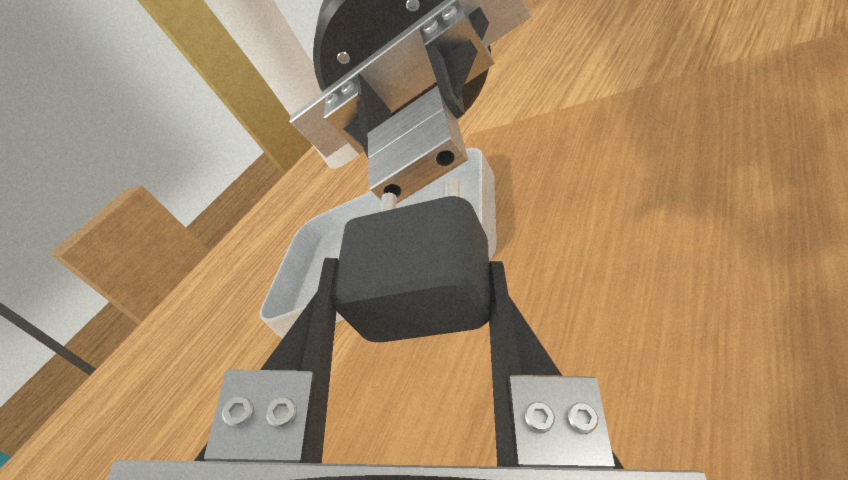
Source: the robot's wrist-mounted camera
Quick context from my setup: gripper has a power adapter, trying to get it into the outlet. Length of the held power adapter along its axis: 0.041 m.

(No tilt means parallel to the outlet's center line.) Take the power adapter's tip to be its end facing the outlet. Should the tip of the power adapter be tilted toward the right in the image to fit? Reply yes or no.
no
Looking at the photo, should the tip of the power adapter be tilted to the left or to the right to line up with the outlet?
To the left.
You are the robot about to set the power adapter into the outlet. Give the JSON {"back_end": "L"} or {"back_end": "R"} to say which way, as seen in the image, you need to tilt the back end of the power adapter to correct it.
{"back_end": "R"}
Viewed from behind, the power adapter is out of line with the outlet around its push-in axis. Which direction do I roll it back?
Counterclockwise
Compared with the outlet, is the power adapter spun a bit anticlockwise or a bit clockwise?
clockwise
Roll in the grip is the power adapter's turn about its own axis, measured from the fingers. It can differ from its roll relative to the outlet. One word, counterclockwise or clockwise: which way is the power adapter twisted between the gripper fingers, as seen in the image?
counterclockwise
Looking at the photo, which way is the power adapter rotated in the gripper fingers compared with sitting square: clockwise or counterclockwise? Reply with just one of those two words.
counterclockwise
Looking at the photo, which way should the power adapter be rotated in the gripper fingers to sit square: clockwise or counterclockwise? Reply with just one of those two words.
clockwise
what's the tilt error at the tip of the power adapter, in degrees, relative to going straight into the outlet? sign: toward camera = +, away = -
+8°
